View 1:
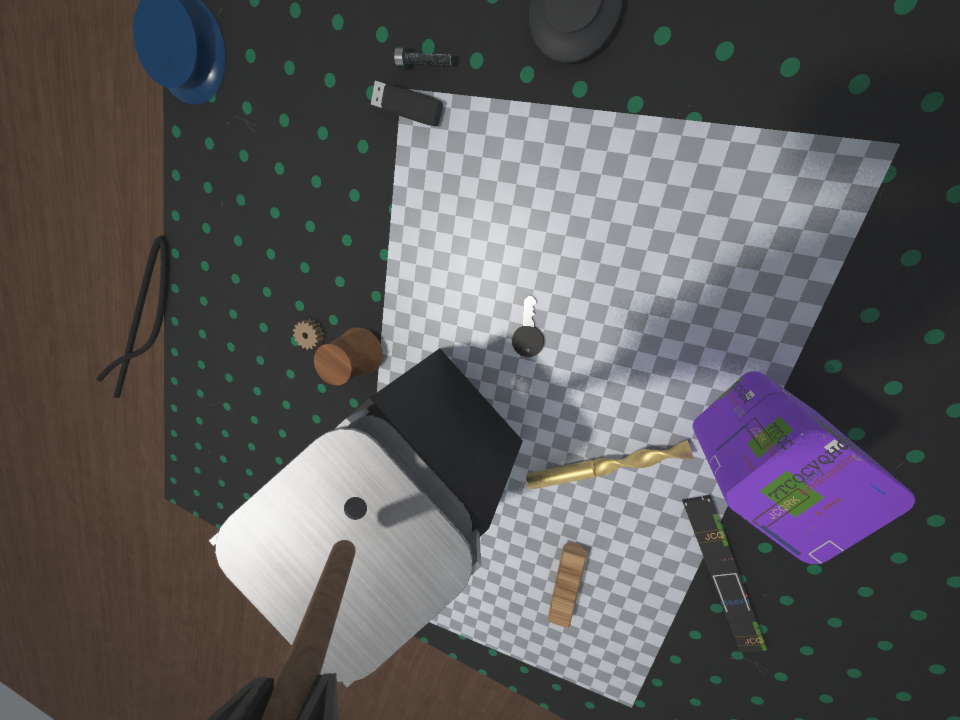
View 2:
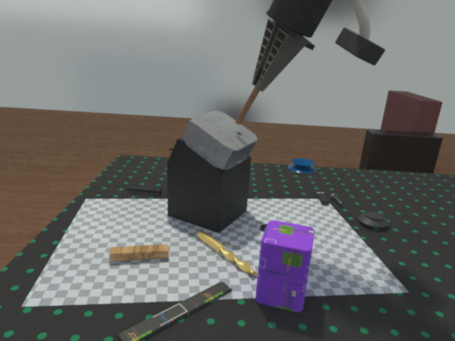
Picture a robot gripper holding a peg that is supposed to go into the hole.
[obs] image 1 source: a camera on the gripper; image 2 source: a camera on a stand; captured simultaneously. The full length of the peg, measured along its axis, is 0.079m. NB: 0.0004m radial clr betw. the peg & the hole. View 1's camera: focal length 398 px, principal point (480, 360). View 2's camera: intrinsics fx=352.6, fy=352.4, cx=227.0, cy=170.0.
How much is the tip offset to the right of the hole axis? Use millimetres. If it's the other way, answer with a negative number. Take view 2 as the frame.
-9.4
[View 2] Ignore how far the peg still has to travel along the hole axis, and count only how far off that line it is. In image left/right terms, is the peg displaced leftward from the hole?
Yes
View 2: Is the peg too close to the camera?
Yes.
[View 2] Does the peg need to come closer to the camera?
No.
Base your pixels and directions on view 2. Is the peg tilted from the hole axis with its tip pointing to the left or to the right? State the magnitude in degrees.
Left, 2 deg
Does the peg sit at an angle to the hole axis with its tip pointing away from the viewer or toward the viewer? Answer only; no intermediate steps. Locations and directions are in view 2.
Away
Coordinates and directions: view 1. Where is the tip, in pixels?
(343, 551)
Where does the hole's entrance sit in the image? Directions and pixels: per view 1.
(355, 508)
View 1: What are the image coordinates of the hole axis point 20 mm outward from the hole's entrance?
(341, 527)
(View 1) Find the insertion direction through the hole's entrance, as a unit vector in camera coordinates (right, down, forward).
[-0.03, -0.02, 1.00]
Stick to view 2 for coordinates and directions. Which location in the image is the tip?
(237, 122)
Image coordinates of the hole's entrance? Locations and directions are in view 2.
(238, 133)
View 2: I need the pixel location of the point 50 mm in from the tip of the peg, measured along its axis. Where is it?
(252, 97)
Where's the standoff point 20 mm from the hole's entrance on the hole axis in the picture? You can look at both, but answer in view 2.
(244, 123)
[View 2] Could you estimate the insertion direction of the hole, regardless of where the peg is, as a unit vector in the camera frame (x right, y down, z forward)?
[-0.41, 0.76, 0.50]
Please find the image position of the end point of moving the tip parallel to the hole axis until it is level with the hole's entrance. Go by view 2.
(233, 131)
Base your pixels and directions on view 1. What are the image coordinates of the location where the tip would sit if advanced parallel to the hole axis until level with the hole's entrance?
(355, 531)
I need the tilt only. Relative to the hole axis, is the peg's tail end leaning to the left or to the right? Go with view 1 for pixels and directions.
Right
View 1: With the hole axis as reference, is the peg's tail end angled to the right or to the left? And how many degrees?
Right, 7 deg
